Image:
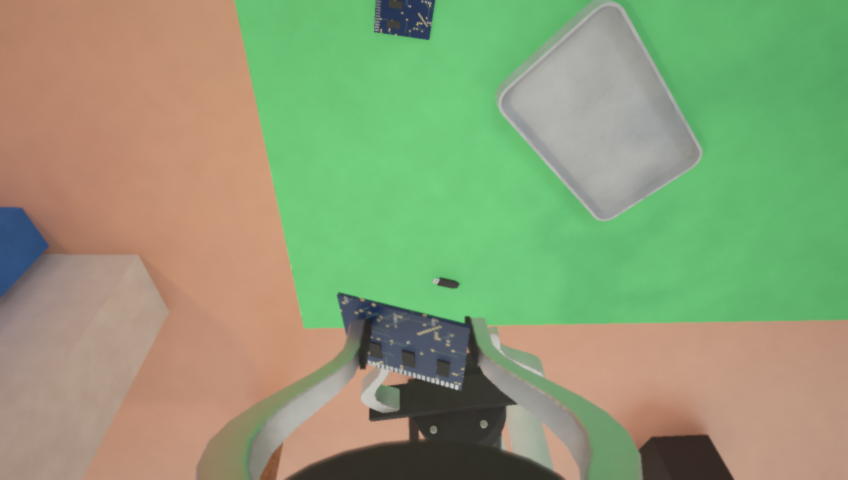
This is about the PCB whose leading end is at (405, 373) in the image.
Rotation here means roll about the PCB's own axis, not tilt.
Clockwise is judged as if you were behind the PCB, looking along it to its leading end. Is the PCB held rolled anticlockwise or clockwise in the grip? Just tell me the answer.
Clockwise

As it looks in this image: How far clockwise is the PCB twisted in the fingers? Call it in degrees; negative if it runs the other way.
18

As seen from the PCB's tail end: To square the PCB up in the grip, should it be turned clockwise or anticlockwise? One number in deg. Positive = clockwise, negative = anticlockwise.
-18

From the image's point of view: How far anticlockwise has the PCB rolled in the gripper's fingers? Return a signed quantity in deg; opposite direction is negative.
-18
